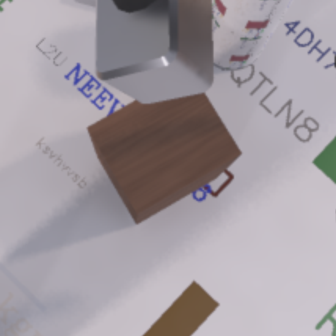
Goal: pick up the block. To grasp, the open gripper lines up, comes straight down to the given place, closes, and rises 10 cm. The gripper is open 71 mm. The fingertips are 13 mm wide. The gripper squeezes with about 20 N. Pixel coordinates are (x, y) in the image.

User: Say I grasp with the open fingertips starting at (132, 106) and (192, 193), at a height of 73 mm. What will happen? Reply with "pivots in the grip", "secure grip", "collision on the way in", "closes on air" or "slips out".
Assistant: secure grip
